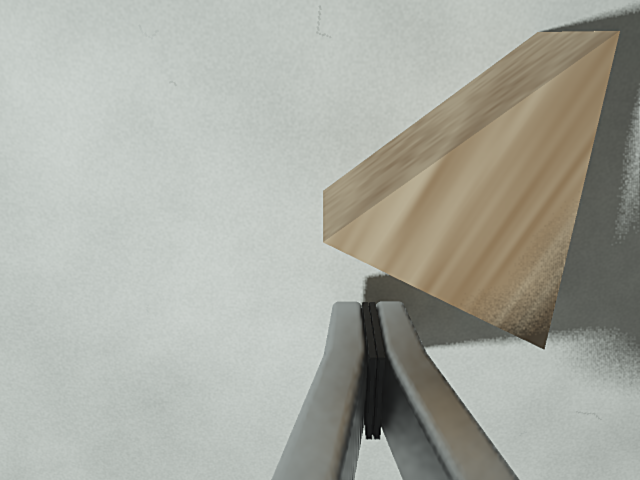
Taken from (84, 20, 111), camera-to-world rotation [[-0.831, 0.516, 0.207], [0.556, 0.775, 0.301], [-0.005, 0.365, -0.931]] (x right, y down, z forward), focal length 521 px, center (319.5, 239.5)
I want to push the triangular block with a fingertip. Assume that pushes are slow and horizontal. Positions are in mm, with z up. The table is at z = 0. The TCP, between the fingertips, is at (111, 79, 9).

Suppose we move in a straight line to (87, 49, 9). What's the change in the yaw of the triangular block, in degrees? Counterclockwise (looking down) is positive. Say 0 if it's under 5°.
-28

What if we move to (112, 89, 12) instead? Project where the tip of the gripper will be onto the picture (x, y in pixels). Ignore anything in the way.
(388, 378)
